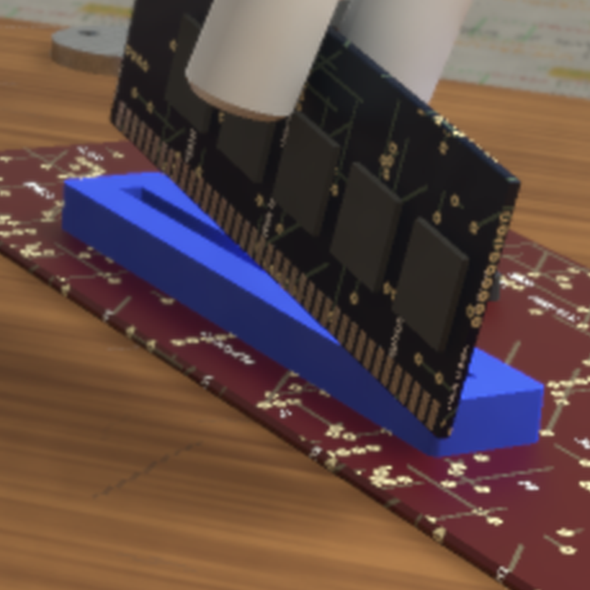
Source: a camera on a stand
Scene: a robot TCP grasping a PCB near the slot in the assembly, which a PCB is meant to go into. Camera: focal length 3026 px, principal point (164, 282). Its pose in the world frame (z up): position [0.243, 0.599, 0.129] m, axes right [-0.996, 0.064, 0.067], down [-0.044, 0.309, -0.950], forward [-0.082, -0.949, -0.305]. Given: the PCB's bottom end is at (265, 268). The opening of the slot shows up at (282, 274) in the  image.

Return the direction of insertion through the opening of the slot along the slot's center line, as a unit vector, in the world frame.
[0.00, 0.00, -1.00]
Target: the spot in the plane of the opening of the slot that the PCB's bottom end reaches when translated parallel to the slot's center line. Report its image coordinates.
(260, 330)
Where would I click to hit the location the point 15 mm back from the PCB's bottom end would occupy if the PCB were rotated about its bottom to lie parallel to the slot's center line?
(274, 151)
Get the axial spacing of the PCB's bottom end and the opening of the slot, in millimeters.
8.2
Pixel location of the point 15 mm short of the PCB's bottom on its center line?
(291, 159)
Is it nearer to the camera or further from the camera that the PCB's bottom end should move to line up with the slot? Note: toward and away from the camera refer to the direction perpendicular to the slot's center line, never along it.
further
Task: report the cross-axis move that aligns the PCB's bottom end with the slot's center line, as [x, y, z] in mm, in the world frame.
[-5.2, -23.6, 0.0]
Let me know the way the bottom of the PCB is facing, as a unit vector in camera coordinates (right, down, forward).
[-0.20, 0.88, 0.44]
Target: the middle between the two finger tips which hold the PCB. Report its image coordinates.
(296, 116)
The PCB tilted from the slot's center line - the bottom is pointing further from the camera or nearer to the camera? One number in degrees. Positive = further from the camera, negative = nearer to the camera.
8
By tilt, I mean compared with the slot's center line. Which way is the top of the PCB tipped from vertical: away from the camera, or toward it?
toward
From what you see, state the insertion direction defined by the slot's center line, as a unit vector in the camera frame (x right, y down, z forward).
[-0.07, 0.95, 0.31]
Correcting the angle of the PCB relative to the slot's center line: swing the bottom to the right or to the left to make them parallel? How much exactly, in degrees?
8° right
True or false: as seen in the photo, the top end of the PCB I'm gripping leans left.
False
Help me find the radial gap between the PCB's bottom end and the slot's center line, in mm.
24.2
